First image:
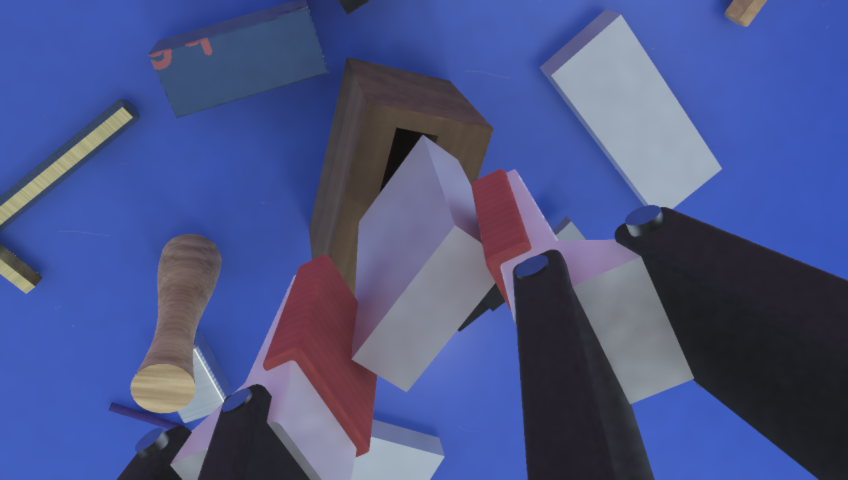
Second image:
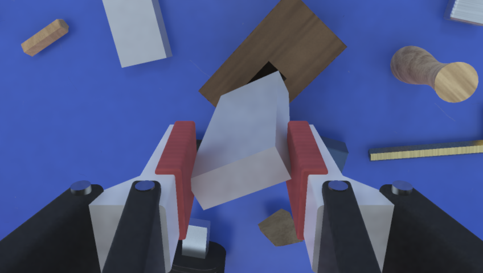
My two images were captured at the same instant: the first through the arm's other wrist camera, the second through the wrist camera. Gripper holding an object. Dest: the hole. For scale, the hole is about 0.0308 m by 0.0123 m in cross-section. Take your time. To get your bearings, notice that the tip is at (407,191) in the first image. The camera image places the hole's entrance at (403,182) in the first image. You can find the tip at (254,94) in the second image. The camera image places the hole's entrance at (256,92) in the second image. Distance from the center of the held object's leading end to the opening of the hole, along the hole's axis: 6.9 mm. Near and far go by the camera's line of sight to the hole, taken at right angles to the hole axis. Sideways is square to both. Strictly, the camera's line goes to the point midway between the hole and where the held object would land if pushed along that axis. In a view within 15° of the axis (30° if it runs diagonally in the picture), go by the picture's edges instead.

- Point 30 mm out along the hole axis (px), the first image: (423,226)
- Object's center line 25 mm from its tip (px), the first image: (412,218)
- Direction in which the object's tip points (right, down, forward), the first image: [-0.07, -0.34, 0.94]
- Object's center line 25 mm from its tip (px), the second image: (250,113)
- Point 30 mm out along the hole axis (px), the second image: (248,103)
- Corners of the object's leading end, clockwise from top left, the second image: (220,95), (278,70), (288,92), (232,116)
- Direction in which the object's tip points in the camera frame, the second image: [0.10, -0.43, 0.90]
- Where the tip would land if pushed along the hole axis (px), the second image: (256,91)
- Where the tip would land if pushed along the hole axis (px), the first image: (403,182)
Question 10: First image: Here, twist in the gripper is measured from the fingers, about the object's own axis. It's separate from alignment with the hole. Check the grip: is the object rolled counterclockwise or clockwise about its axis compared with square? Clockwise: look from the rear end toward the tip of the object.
Counterclockwise
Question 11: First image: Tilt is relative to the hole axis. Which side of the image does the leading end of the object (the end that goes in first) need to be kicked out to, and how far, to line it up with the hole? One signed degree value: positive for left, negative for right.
3.7°
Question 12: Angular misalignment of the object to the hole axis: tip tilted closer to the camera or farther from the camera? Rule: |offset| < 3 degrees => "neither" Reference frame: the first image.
Farther
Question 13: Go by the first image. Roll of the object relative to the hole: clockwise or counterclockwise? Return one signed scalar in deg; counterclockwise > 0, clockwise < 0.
-22.0
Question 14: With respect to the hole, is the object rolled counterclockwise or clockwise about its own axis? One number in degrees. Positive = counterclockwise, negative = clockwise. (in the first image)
-22.0
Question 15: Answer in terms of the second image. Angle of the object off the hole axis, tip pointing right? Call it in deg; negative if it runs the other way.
-2.7
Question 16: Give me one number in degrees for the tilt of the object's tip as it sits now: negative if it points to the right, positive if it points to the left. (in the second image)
+2.7°
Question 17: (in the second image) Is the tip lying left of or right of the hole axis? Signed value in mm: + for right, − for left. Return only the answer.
0.0
